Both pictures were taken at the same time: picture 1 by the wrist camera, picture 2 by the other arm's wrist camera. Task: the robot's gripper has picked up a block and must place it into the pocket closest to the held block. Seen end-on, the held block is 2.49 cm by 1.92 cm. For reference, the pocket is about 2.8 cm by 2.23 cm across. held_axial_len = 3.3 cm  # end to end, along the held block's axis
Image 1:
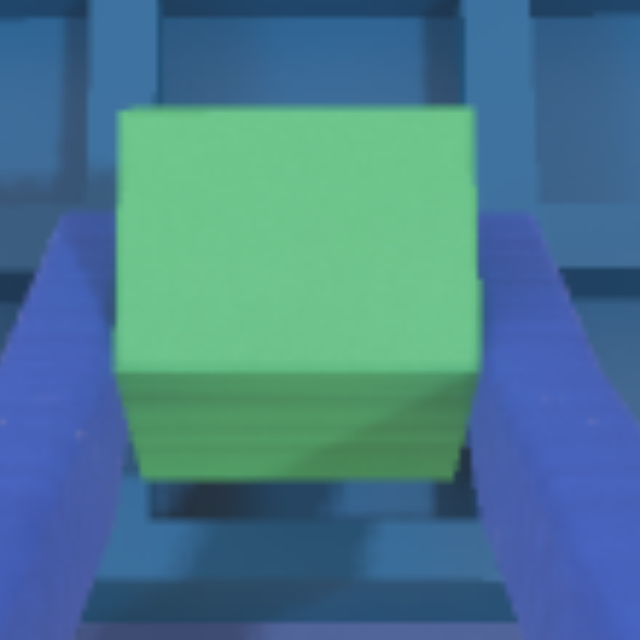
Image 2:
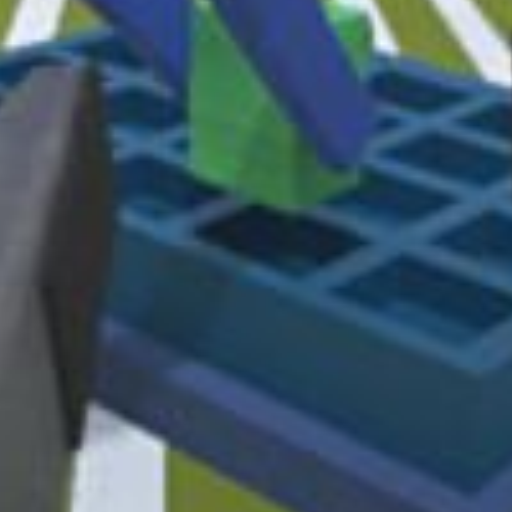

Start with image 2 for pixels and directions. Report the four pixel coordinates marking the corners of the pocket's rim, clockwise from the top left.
(182, 231), (264, 198), (377, 241), (297, 280)
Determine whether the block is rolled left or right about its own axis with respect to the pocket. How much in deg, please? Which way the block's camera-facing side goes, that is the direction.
0.0°
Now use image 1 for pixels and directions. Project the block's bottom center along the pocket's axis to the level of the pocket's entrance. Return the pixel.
(297, 400)
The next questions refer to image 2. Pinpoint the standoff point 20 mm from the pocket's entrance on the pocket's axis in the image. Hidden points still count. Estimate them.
(284, 134)
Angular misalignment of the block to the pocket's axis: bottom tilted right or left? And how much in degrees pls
0.0°
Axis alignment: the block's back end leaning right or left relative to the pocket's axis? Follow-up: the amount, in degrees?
0.0°
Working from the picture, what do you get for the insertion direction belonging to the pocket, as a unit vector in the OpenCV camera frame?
[-0.05, 0.97, 0.26]
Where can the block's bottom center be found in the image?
(274, 180)
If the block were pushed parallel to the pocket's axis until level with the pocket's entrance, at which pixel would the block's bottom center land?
(272, 235)
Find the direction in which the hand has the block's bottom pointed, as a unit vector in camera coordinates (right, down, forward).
[-0.05, 0.97, 0.26]
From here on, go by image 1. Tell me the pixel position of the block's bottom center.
(297, 365)
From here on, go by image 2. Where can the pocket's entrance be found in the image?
(279, 236)
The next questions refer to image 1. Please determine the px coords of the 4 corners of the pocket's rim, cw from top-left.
(152, 269), (471, 268), (479, 520), (147, 519)
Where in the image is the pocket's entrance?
(312, 392)
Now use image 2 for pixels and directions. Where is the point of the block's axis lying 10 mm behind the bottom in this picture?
(276, 128)
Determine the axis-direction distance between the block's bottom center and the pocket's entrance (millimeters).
10.9 mm
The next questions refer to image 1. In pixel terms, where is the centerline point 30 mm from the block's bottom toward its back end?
(296, 248)
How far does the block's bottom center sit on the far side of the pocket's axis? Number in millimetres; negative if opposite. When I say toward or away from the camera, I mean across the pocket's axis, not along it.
-0.7
